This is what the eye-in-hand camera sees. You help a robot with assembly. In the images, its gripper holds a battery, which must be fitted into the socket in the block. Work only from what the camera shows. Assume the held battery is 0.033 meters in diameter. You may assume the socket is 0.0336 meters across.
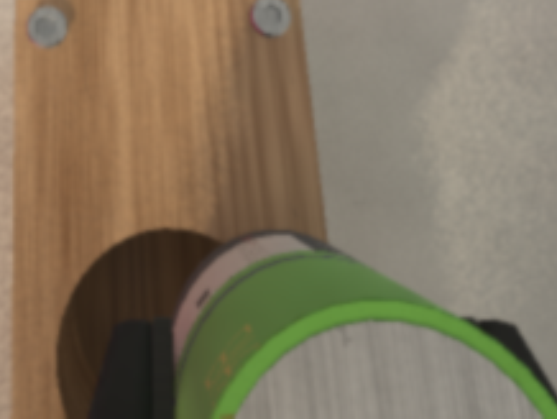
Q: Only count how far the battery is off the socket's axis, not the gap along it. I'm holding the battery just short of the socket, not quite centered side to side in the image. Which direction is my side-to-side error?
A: Rightward.

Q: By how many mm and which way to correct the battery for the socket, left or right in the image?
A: 15.9 mm left

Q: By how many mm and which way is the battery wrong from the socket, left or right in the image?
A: 15.9 mm right
